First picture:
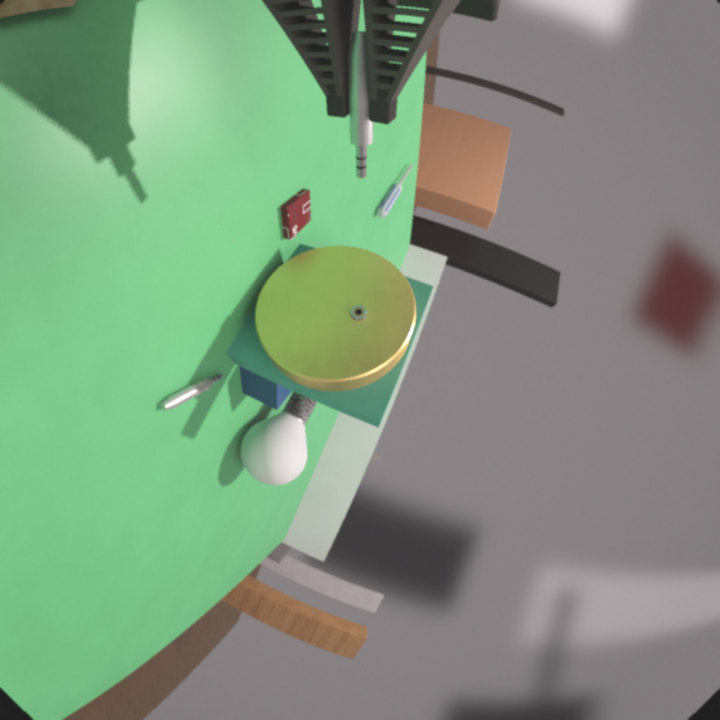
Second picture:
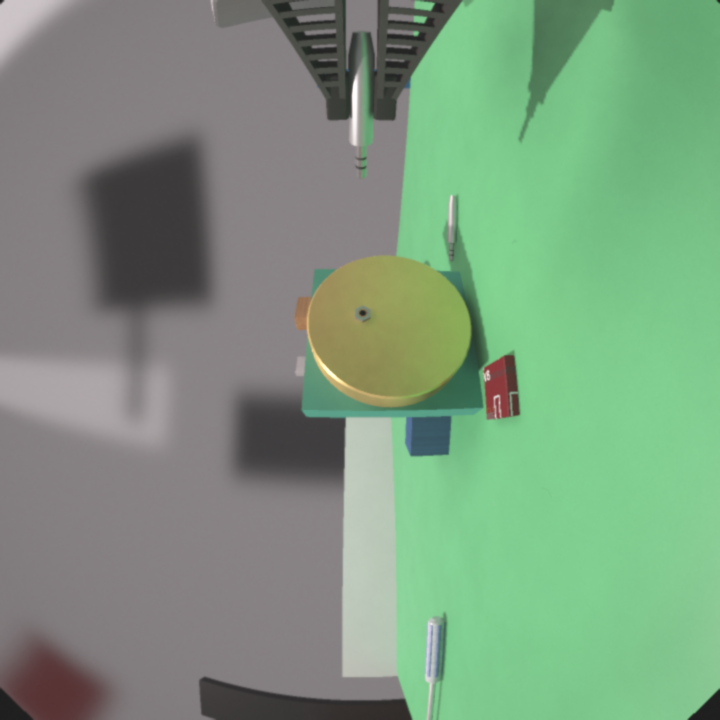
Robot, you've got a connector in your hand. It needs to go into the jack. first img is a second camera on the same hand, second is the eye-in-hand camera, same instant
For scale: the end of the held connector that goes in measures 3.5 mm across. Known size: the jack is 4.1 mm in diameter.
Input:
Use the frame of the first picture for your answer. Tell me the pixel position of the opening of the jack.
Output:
[358, 312]
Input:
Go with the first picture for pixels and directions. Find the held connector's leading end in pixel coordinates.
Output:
[361, 176]
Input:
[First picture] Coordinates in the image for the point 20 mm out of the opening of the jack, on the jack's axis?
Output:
[358, 290]
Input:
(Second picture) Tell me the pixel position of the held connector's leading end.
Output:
[361, 177]
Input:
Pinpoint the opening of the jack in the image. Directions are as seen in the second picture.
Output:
[362, 313]
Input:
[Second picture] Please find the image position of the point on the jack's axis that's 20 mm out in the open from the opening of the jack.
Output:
[363, 292]
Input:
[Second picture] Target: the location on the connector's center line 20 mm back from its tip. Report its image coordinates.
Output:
[361, 124]
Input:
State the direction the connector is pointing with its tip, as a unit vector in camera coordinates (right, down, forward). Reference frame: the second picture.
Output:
[0.00, 0.44, 0.90]
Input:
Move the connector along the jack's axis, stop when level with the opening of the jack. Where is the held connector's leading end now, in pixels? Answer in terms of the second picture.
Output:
[360, 313]
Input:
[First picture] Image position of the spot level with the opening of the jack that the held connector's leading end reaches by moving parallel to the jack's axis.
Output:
[360, 312]
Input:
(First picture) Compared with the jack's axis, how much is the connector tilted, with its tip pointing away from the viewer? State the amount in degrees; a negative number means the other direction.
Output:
0.0
